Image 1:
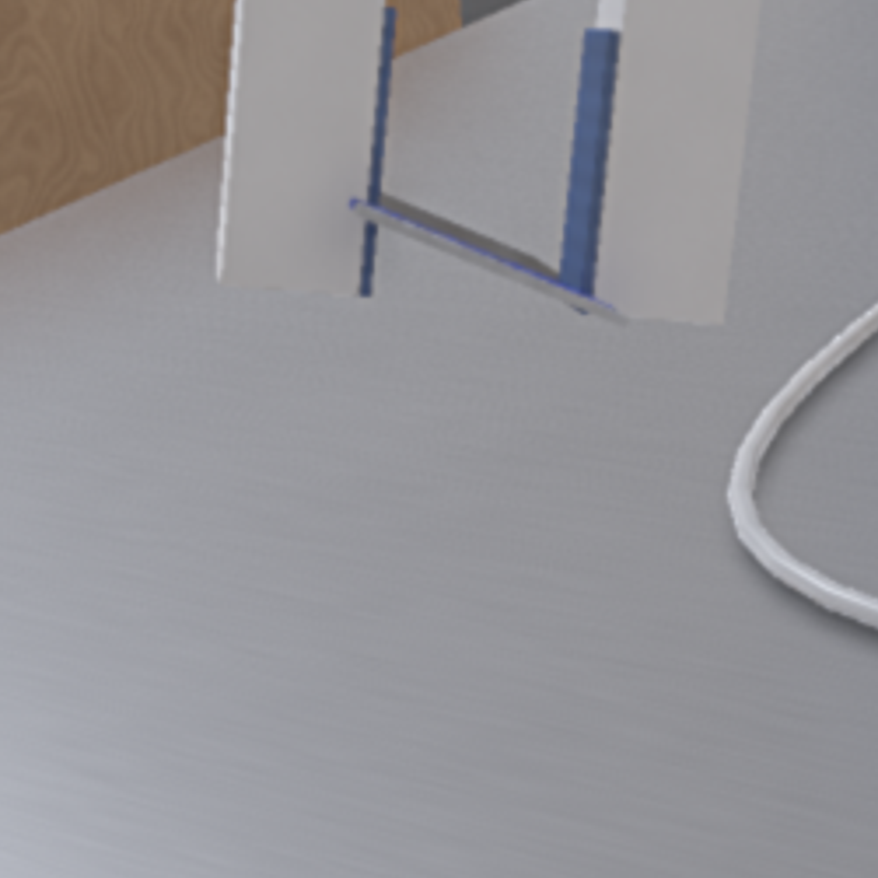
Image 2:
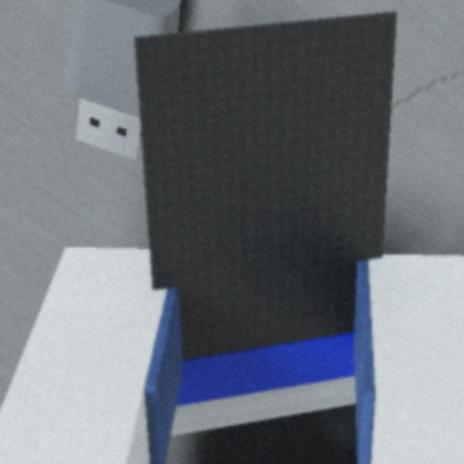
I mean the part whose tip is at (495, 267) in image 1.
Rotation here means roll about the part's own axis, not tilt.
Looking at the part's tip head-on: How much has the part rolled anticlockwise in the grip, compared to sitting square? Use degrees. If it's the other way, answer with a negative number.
-17.9
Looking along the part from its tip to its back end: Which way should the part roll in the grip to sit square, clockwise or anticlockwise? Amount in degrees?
17.9° anticlockwise
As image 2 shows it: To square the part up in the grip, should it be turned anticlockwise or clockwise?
clockwise
